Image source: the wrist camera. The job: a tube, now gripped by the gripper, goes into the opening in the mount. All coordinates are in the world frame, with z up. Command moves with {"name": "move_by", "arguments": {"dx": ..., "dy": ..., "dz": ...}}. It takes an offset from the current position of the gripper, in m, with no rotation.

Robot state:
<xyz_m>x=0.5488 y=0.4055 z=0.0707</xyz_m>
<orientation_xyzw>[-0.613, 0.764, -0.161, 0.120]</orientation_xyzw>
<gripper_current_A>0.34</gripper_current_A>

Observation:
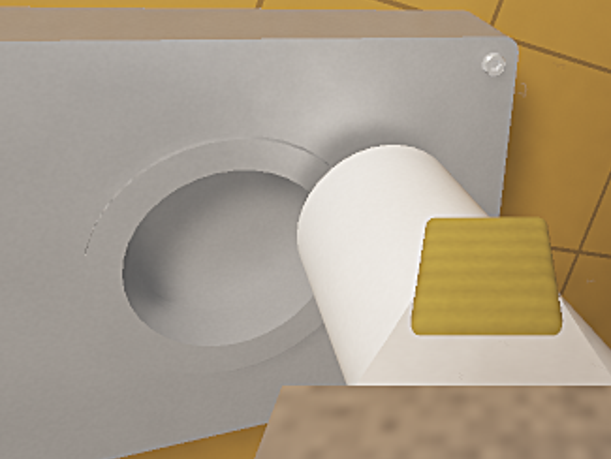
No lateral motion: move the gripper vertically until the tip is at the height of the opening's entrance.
{"name": "move_by", "arguments": {"dx": 0.0000, "dy": 0.0000, "dz": -0.0040}}

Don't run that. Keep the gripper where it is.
{"name": "move_by", "arguments": {"dx": 0.0000, "dy": 0.0000, "dz": 0.0000}}
